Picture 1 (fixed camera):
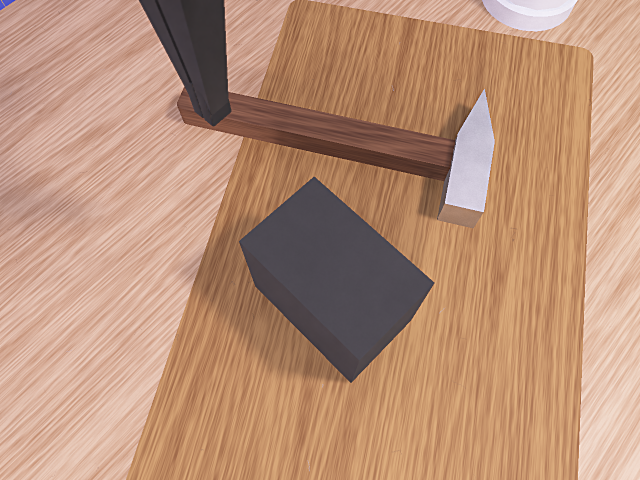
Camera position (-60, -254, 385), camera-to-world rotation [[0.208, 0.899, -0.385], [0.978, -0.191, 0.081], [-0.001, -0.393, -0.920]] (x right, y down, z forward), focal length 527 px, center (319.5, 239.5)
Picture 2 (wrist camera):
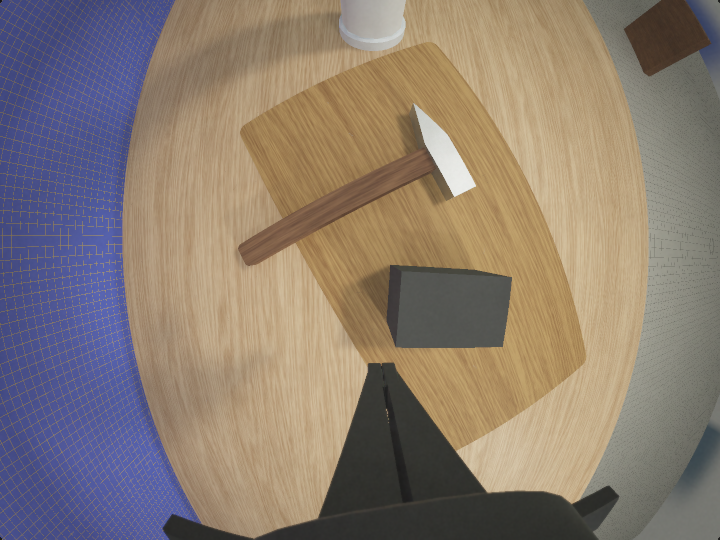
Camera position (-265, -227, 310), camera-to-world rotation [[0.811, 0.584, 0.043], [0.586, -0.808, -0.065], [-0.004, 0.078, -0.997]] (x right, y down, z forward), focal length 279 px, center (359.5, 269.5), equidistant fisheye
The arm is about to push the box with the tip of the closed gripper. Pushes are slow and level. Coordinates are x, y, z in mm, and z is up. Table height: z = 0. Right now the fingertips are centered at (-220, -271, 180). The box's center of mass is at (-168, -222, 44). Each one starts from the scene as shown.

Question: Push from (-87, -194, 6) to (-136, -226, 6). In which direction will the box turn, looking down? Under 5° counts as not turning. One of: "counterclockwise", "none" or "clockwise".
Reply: clockwise

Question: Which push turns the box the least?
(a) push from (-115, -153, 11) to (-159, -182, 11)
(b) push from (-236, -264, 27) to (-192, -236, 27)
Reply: (b)
